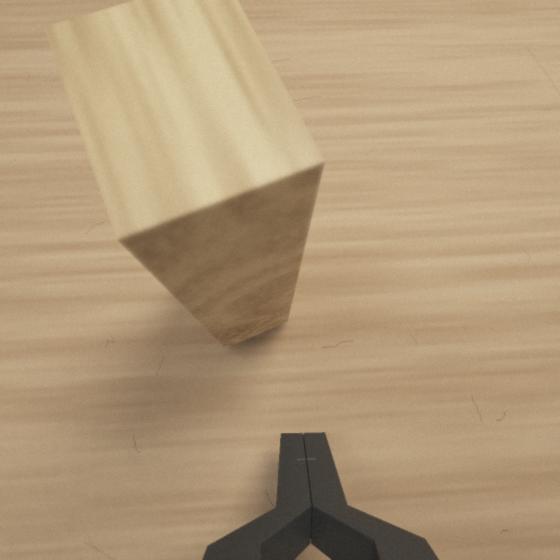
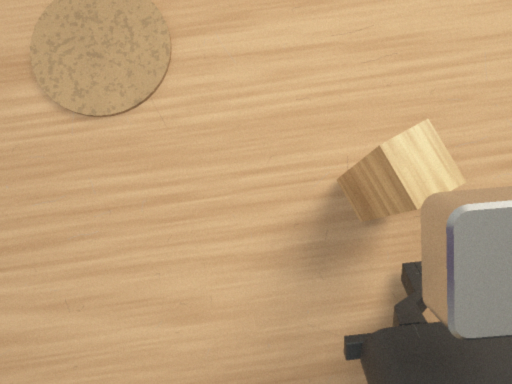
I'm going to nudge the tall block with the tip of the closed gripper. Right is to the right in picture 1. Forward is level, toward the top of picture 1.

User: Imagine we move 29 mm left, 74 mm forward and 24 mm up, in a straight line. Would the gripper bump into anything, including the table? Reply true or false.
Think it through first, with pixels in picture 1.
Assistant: Path of the gripper's tip: (302, 449) to (212, 205)
Height above the table: 9 mm to 34 mm
After 36 mm, a finger hits the tall block at (242, 328).
Answer: true

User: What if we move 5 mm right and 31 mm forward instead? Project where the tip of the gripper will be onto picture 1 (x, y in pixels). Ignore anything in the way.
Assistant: (315, 351)

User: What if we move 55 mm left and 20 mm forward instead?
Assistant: (137, 384)

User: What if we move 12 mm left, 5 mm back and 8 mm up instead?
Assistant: (265, 470)
